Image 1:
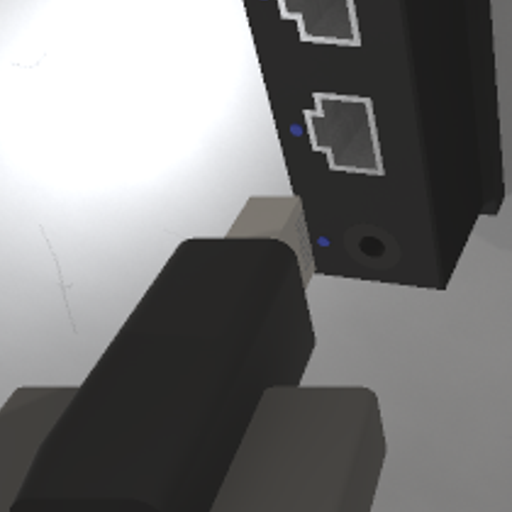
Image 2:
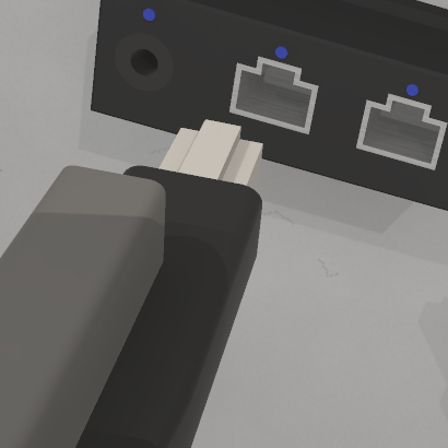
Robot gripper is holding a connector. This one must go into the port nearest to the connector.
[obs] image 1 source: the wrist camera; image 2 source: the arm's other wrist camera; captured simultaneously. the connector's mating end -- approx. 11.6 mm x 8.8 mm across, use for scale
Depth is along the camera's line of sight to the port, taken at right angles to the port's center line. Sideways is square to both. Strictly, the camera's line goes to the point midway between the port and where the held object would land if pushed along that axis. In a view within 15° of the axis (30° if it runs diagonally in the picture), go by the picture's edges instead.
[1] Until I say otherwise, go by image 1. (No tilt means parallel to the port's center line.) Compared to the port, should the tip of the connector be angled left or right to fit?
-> Right.
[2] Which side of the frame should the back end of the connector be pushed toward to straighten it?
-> Left
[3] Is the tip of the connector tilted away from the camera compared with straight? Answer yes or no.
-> yes
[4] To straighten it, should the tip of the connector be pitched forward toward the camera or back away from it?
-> The tip should be pitched forward toward the camera.
